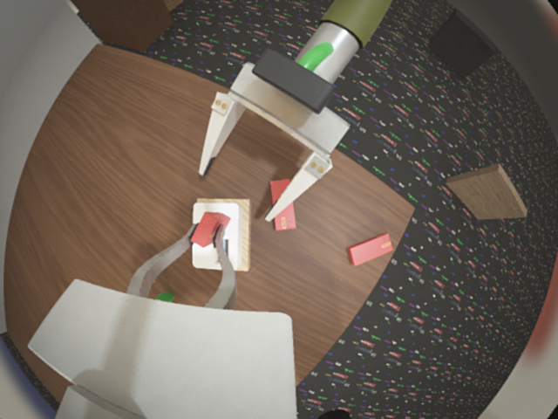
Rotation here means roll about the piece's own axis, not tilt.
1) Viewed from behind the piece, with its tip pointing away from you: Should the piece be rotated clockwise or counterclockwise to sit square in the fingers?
Counterclockwise
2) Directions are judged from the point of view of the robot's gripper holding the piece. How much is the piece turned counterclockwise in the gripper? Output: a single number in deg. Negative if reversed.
-27
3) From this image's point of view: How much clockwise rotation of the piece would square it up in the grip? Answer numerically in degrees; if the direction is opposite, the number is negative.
-27
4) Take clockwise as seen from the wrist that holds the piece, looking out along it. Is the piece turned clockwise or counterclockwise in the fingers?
Clockwise
